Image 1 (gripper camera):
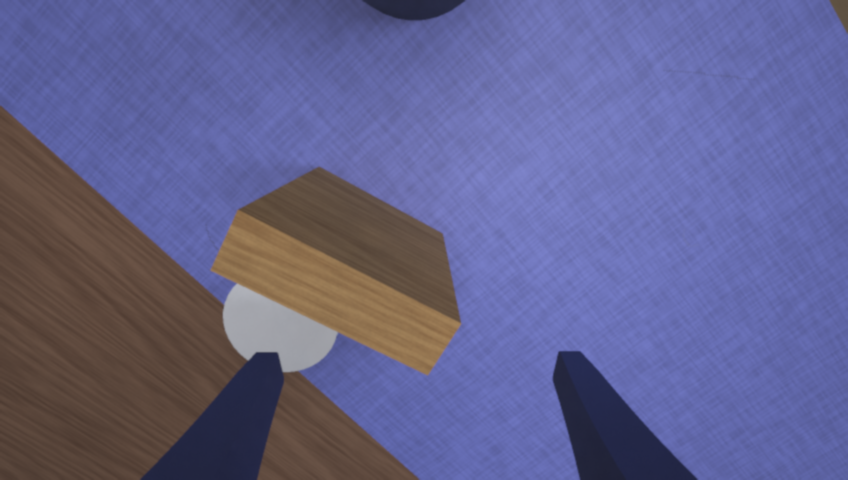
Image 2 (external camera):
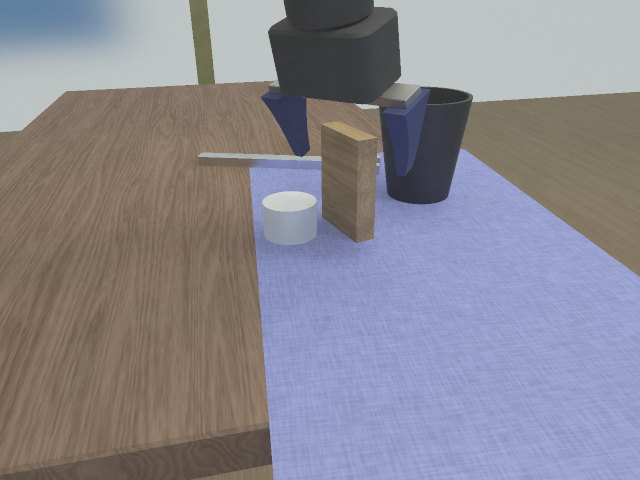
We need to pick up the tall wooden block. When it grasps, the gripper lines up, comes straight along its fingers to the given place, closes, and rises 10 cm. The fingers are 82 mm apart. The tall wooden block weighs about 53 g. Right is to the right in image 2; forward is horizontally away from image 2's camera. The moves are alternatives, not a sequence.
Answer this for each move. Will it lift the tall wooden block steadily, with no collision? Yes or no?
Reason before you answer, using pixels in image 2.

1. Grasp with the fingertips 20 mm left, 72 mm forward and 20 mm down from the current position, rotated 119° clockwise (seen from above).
Open fingertips: (281, 166) and (362, 152)
Their height above the table: 50 mm
Way in: clear.
Between the pads: nothing. They close 6 mm to the side of it.
Answer: No

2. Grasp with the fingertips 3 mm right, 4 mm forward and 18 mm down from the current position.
Open fingertips: (309, 174) and (402, 193)
Their height above the table: 52 mm
Way in: clear.
The fingers overlap it by 16 mm from their tips.
They only catch its edge, so the first finger pushes it aside.
Answer: No

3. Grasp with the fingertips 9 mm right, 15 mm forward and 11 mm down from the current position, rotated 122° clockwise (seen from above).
Open fingertips: (313, 177) and (405, 162)
Their height above the table: 59 mm
Way in: clear.
The fingers overlap it by 29 mm from their tips.
Width at the pads: 17 mm
Once gripped, the pads press on it head-on.
Weight: about 53 g
Center of mass: (347, 181)
The pads can hold that.
Answer: Yes
